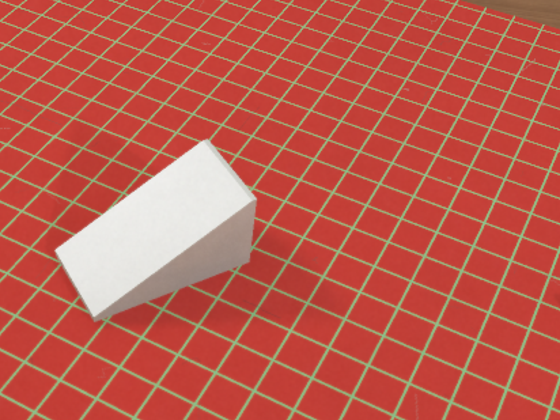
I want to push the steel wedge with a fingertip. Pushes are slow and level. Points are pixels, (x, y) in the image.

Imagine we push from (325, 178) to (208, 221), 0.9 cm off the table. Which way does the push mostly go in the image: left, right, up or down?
left

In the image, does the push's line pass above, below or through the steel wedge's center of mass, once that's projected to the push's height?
Through it

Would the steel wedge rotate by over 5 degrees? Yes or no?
No
